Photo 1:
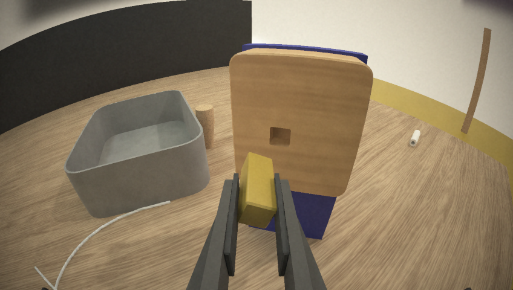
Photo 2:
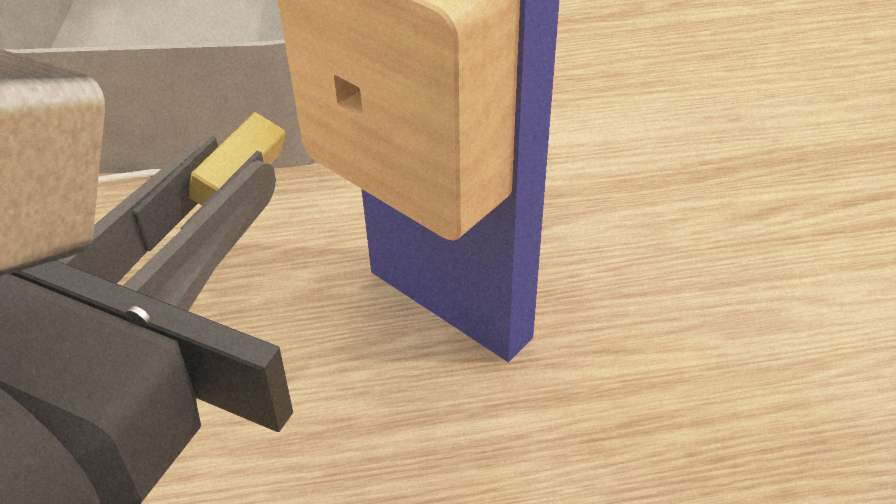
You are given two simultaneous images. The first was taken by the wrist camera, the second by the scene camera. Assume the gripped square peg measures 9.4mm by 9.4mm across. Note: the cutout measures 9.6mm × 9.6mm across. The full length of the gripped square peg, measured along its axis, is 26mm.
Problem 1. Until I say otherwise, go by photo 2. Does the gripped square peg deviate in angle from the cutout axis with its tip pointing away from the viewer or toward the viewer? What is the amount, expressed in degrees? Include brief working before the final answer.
If it were straight, the gripped square peg would be seen about 63° from end-on
It's seen about 51° from end-on
Its tail end leans 63 - 51 = 12° toward the viewer, so its tip points away from the viewer
So: away, 12 deg
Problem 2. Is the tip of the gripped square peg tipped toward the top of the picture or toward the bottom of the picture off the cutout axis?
up
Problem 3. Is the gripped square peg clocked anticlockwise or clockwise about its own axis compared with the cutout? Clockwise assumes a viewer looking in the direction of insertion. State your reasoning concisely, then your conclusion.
Across its tip, its midline runs from [254, 124] to [282, 141]
Matched to the cutout, that would run from [254, 128] to [282, 137]
So it's rolled about 21° clockwise
So: clockwise
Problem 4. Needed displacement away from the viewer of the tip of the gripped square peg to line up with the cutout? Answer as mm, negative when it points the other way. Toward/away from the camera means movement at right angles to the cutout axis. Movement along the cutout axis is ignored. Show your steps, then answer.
Photo 2: tip at [268, 132], cutout at [348, 96]
Photo 1: tip at [256, 164], cutout at [279, 137]
Let g be the gap along the axis, d the offset away from photo 2's camera, and s the offset downward in photo 2
s ≈ -3.2 mm
In photo 2 it looks 21.5 mm out along the axis: 0.85 g + 0.53 d = 21.5
In photo 1 it looks -4.5 mm across the axis (right is positive): -0.52 d + 0.85 s = -4.5
Solving: g = 23.2 mm, d = 3.4 mm
So: -3.4
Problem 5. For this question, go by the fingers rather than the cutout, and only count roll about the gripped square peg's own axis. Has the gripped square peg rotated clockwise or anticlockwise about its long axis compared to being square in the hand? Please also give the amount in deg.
clockwise, 21 deg
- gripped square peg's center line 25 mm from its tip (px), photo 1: [256, 214]
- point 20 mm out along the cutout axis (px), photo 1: [270, 161]
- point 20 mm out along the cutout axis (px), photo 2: [290, 134]
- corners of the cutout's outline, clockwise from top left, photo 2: [333, 73], [360, 88], [363, 118], [337, 104]
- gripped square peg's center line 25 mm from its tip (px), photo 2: [208, 193]
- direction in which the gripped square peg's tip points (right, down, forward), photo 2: [0.42, -0.64, 0.64]
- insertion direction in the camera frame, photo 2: [0.65, -0.55, 0.52]
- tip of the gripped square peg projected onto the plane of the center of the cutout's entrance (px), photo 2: [335, 89]
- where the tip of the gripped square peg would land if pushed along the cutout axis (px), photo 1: [269, 135]
